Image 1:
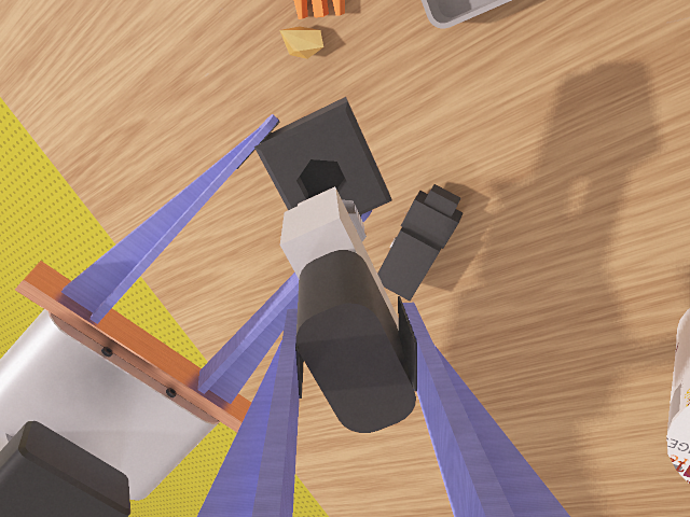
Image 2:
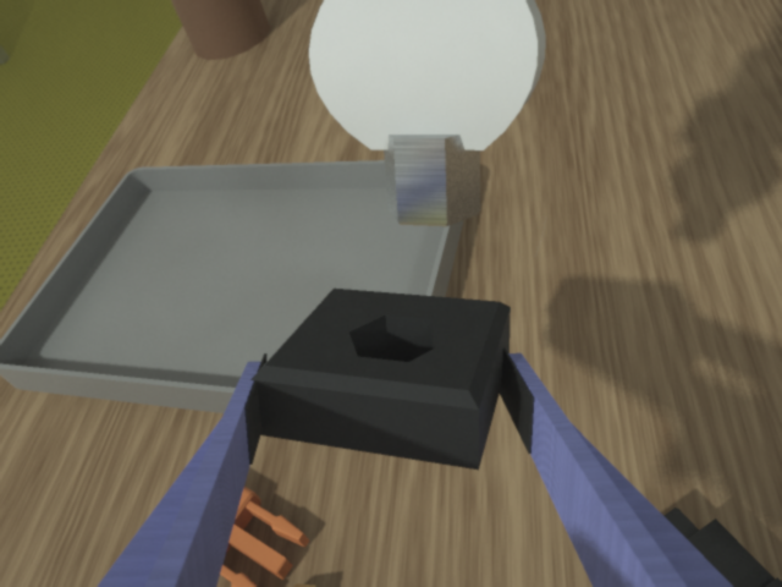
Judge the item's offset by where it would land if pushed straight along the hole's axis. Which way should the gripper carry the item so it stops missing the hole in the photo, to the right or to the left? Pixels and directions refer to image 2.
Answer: It should carry it to the left.
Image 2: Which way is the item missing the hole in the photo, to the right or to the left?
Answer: It's missing it to the right.
